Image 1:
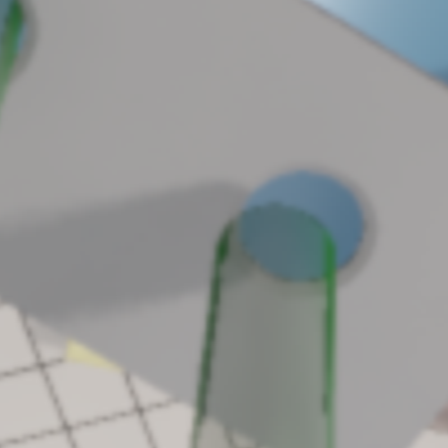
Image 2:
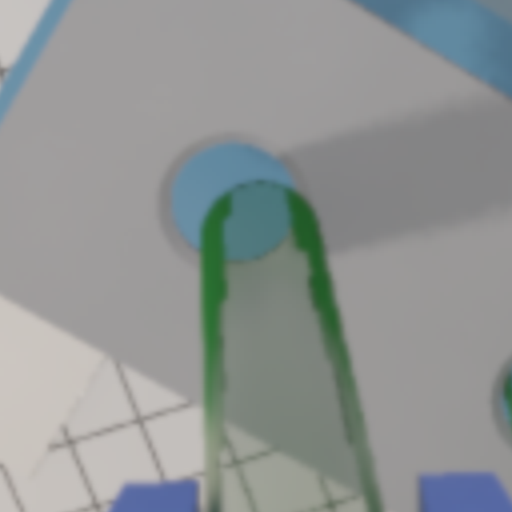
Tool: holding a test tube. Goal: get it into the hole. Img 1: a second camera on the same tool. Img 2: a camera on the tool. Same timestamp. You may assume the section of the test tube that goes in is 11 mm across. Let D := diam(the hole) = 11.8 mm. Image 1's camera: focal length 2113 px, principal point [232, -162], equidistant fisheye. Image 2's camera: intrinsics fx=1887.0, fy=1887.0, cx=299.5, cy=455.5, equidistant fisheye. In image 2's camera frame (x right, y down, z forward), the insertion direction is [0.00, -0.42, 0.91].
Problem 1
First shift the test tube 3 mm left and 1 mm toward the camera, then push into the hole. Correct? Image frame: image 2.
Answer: No. Tilt the test tube's tail end 3° left, pivoting on its leading end. Then make that move, and push it straight in.

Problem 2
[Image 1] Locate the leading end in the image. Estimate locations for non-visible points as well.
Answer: [276, 253]

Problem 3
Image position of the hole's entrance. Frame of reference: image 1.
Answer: [301, 231]

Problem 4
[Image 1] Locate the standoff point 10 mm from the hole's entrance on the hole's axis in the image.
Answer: [305, 281]

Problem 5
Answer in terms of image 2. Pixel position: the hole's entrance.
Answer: [233, 206]

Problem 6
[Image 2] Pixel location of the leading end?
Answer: [260, 236]

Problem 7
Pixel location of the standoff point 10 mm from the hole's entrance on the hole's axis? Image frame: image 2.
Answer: [230, 239]

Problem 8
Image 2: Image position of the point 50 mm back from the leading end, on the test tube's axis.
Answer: [288, 467]

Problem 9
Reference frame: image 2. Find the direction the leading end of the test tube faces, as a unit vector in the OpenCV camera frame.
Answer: [-0.06, -0.41, 0.91]

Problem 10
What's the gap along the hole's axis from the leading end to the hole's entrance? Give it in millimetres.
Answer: 6 mm

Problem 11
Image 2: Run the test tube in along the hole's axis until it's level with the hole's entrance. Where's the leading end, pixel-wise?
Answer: [261, 215]

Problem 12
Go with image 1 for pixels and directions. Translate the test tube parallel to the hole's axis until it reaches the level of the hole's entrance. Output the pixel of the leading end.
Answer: [274, 222]

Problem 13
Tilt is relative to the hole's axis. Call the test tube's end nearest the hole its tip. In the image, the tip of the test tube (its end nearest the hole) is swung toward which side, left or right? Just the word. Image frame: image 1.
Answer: right
